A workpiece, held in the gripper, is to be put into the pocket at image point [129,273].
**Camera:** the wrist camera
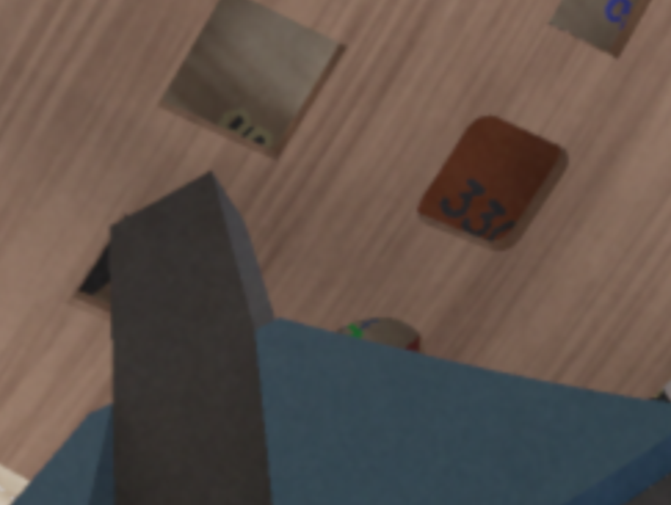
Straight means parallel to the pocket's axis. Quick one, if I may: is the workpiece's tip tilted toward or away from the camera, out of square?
Away
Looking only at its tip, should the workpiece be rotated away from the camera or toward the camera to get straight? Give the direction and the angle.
Toward the camera, 5°
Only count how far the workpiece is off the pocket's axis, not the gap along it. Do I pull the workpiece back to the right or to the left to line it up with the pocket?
left
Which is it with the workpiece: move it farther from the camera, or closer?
Move it farther from the camera, 12 mm.
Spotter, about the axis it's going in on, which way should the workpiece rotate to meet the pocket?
Counterclockwise
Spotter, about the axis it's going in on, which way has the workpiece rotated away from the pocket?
Clockwise
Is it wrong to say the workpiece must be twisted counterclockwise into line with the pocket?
No
